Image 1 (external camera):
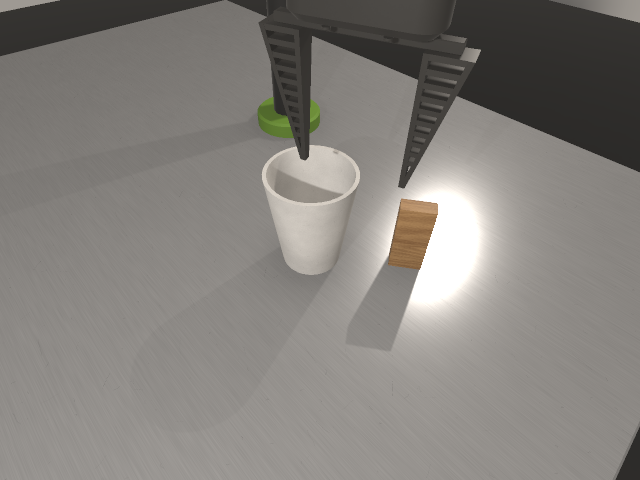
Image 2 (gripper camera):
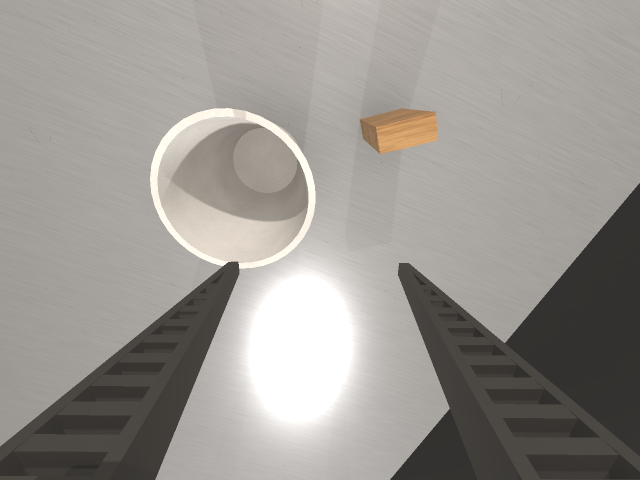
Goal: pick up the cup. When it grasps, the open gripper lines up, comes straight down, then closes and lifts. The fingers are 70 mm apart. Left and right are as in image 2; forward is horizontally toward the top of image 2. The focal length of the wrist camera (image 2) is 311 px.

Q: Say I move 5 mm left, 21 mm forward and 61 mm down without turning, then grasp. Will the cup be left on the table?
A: No.

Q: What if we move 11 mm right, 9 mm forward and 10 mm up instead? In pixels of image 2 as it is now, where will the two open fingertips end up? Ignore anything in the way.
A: (258, 259) and (434, 261)

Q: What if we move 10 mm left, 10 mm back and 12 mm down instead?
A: (226, 273) and (369, 274)
